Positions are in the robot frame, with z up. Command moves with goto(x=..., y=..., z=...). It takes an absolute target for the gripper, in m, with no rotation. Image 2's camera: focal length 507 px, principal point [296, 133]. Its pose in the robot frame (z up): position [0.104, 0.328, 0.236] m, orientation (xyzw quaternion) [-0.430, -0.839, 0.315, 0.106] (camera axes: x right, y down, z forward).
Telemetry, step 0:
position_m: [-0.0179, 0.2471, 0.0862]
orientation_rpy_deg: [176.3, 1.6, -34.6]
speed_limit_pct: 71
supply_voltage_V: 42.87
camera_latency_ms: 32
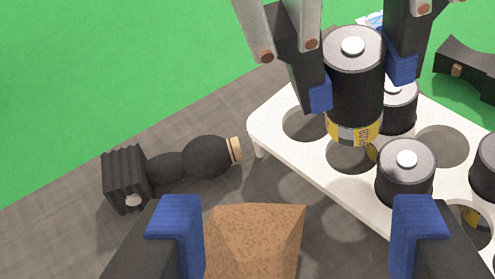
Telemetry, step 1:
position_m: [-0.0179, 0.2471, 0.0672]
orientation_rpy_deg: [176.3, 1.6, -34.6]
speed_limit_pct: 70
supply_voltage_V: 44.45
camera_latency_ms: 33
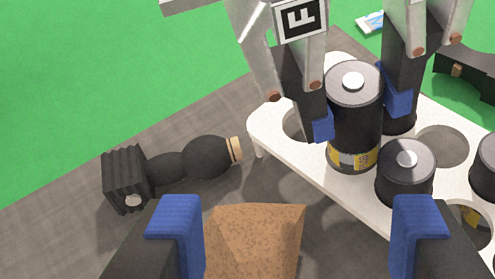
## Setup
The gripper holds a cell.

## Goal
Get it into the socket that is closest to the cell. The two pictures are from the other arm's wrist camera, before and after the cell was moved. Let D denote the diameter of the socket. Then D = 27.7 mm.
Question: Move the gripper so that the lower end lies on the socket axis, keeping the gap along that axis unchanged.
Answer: goto(x=-0.0193, y=0.2451, z=0.0672)
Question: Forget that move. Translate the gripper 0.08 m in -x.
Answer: goto(x=-0.0979, y=0.2471, z=0.0672)
